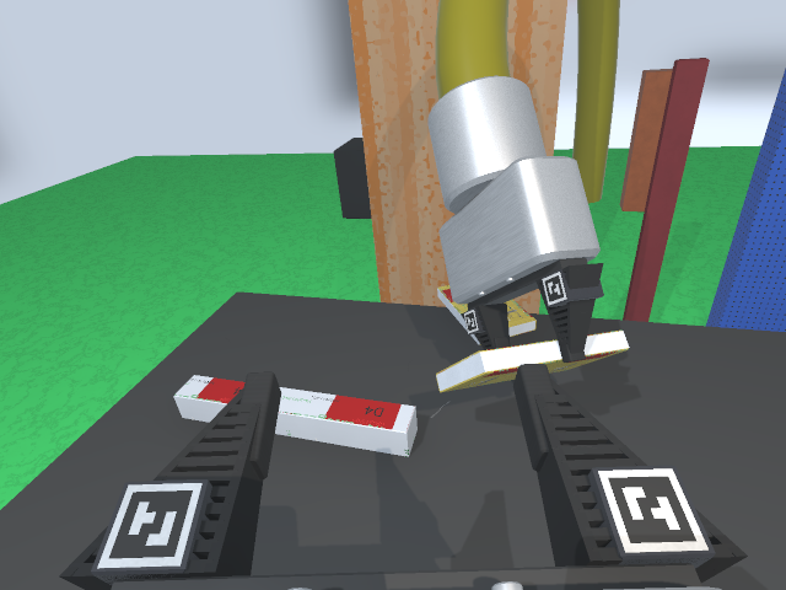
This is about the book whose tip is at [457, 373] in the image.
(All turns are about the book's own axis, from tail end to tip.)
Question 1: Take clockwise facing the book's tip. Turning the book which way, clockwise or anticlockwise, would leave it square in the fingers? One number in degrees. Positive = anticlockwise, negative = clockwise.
-7

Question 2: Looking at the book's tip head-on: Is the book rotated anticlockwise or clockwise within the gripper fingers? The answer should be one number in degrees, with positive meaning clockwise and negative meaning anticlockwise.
-7

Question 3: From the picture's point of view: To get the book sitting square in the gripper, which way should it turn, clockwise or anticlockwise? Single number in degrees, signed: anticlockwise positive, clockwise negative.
-7
